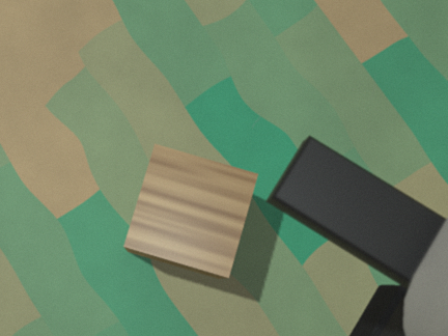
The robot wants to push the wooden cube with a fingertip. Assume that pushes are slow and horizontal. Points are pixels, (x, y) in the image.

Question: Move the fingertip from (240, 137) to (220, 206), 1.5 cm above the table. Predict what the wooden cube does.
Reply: It slides, and turns clockwise by about 25° (seen from above).
